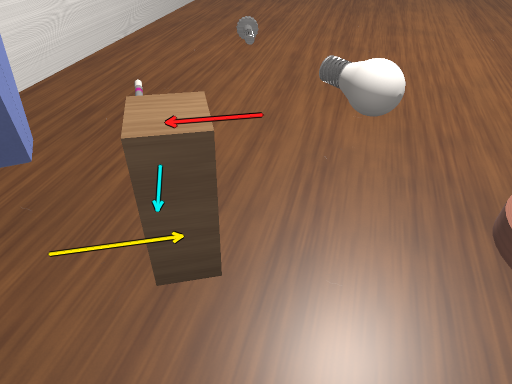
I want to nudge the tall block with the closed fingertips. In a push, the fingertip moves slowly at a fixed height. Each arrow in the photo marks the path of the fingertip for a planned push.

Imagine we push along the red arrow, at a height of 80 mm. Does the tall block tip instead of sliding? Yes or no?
Yes
